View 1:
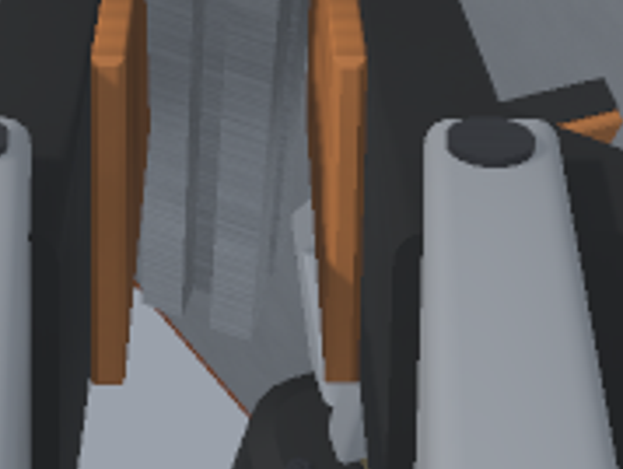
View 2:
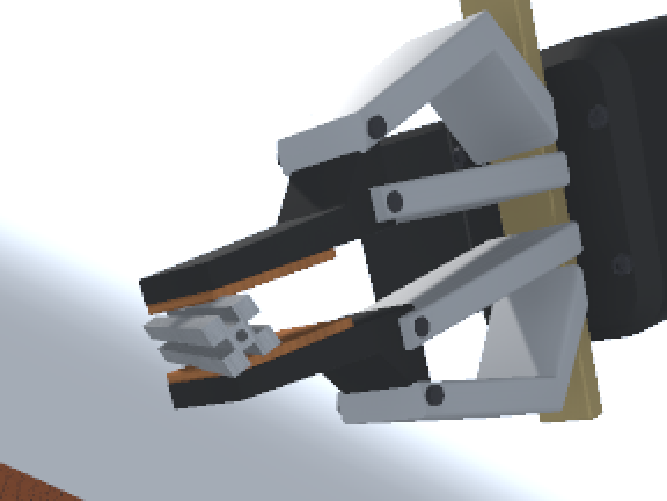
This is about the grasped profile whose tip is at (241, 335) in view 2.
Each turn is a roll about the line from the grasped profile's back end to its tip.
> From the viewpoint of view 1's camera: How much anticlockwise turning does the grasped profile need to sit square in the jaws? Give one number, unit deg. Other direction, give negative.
19
